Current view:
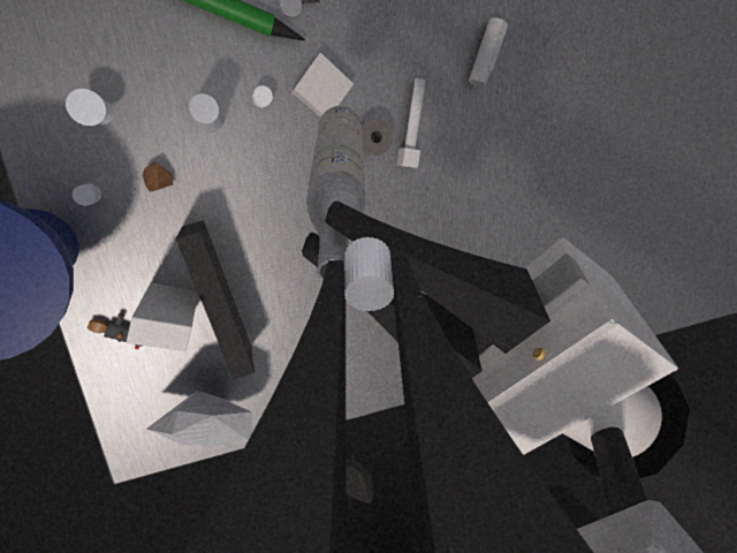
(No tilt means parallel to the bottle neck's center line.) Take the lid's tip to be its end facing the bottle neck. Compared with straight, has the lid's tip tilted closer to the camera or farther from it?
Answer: Closer to the camera.
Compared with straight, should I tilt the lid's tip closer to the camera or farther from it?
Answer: Farther from the camera.
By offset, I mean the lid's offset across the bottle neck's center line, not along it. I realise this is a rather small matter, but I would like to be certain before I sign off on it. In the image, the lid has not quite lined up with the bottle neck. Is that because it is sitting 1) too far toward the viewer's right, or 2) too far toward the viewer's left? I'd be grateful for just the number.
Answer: 1
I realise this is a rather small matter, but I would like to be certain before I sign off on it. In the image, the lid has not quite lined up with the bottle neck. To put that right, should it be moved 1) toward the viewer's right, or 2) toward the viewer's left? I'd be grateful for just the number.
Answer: 2
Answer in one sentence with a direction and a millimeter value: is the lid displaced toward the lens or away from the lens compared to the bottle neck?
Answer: It is displaced 9.8 mm toward the lens.
